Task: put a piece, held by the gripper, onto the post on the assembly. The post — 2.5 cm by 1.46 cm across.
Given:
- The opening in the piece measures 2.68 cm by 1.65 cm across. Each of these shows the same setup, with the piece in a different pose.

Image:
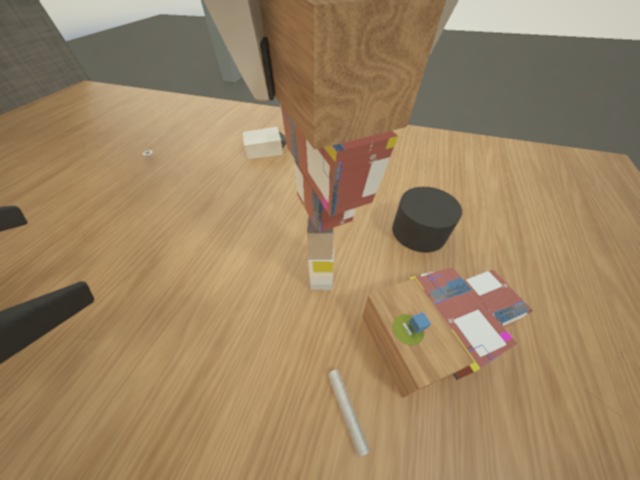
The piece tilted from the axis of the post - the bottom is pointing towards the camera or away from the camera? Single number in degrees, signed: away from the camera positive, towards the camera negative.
2
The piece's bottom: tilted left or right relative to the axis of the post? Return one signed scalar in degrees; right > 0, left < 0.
-2
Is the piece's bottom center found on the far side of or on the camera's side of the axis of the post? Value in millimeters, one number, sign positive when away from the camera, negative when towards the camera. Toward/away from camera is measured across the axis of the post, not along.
-0.7
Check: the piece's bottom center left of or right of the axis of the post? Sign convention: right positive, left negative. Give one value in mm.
2.1
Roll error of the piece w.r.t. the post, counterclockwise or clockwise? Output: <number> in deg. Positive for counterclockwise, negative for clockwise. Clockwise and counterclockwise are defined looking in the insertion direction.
25
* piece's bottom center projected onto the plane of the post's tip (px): [324, 218]
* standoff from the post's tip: 8.6 mm

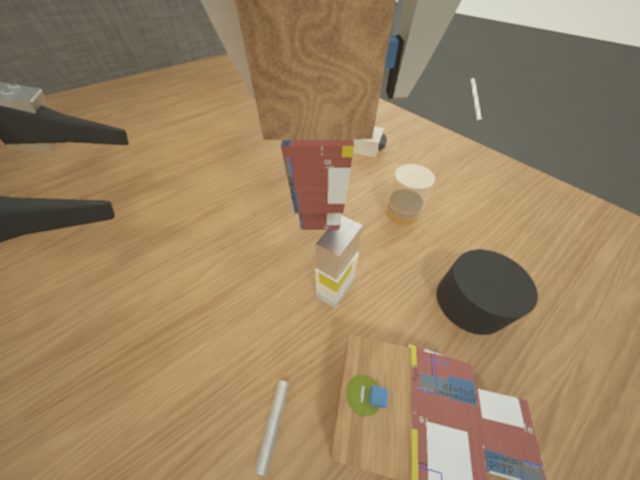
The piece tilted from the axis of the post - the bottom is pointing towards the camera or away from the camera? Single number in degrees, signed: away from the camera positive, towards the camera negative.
0
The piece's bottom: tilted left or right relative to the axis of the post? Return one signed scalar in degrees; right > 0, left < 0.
0
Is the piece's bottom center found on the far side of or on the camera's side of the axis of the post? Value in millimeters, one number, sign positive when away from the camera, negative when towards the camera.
11.6
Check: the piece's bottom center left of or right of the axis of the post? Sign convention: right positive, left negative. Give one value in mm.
-10.8
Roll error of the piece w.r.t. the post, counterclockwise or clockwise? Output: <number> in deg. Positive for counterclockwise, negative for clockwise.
33
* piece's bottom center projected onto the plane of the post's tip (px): [320, 218]
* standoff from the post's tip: 7.3 mm

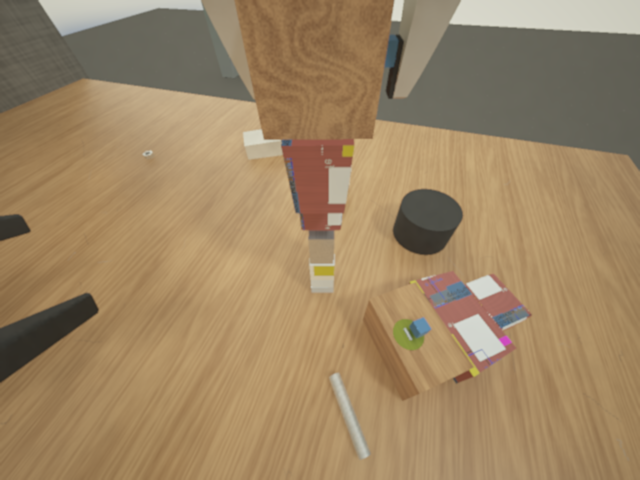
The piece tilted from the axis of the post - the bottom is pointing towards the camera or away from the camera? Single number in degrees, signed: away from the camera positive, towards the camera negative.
0
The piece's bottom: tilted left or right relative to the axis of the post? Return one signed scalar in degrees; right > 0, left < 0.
0
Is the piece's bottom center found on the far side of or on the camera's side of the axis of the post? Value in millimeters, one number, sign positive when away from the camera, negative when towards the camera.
0.0
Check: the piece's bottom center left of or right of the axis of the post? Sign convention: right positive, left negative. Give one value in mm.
0.0
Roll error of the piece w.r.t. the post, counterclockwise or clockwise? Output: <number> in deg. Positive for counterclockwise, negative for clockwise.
0
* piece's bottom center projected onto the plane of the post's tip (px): [321, 222]
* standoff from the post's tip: 10.7 mm
